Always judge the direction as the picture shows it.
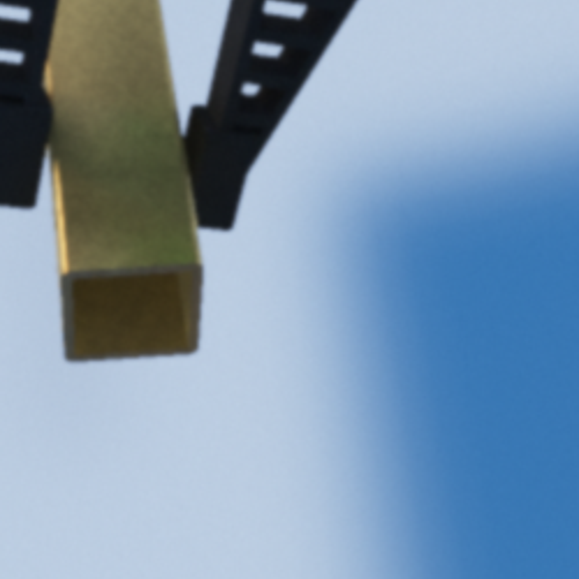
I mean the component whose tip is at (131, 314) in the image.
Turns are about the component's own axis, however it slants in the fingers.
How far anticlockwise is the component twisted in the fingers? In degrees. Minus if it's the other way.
15
